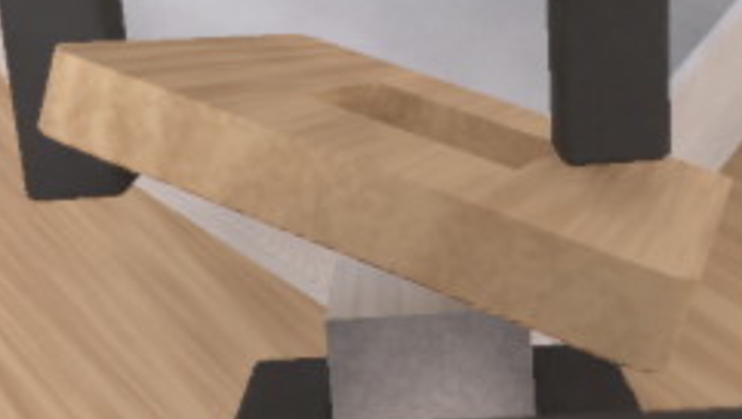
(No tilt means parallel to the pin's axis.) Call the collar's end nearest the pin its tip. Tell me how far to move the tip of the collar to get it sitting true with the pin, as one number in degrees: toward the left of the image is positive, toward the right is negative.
-20°

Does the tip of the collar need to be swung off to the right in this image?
Yes.

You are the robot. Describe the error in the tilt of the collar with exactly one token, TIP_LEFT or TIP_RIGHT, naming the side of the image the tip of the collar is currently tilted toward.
TIP_LEFT

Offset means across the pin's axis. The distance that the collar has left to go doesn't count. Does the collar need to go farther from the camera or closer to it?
Farther from the camera, by 5.7 mm.

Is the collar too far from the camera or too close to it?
Too close to the camera, by 5.7 mm.
